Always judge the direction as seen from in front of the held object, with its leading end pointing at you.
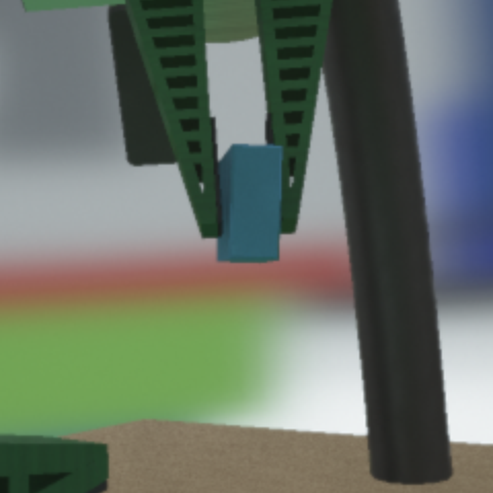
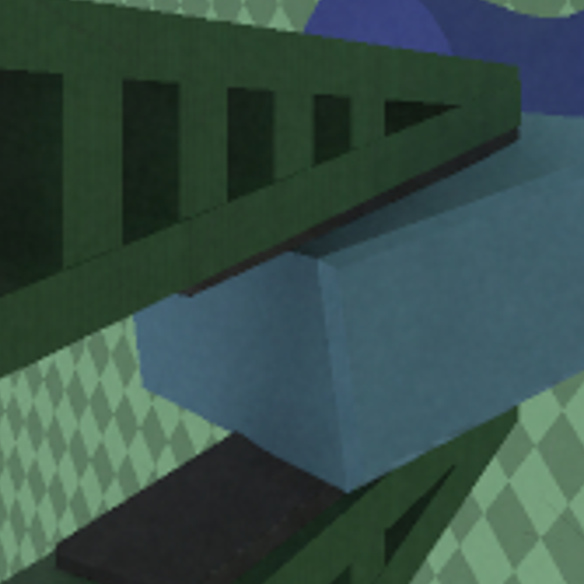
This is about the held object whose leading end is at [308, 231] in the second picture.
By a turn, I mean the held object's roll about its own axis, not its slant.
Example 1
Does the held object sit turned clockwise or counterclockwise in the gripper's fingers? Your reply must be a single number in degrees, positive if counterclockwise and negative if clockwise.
-5.0
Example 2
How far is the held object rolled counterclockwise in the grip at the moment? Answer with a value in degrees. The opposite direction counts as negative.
-5.0
